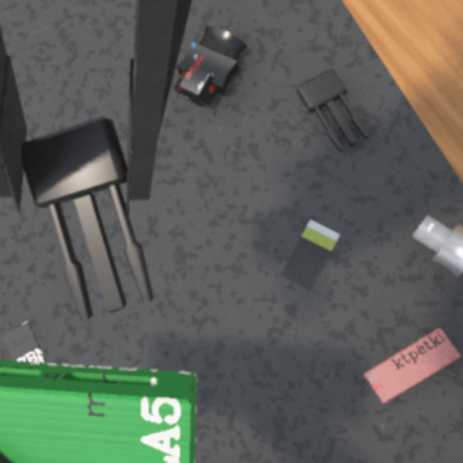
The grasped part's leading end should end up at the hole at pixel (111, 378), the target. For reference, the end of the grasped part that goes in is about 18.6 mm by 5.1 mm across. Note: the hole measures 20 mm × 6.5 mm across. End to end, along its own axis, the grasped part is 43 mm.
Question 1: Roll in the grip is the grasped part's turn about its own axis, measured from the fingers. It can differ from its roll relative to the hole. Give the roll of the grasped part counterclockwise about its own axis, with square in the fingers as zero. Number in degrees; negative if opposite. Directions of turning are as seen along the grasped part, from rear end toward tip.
-11

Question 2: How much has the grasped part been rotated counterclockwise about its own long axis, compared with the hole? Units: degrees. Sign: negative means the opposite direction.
-2

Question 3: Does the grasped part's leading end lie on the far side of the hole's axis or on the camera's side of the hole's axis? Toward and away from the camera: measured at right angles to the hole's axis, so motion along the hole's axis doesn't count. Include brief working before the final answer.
Tip at (117, 309), hole at (111, 378)
Gap along the axis ≈ 12.8 mm
Pushed straight in, it lands at (116, 366)
Its miss has a component of 12.5 px away from the camera
Scale that way ≈ 1.16 px/mm
Offset = 12.5 / 1.16 = 10.8 mm
So: Far side

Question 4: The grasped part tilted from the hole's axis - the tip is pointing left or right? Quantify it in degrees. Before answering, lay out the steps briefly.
Tip at (117, 309)
30 mm back along its center line: (80, 183)
If it were straight, that would be at (120, 177)
The difference has a component of 40.7 px left
At about 4.36 px/mm, that's 40.7 / 4.36 = 9.3 mm
Its rear end leans asin(9.3 / 30) = 18° that way, so its tip points right
So: Right, 18°
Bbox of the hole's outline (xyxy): [64, 372, 158, 385]
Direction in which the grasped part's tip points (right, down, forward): [0.29, 0.95, -0.07]
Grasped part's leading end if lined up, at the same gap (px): (112, 318)
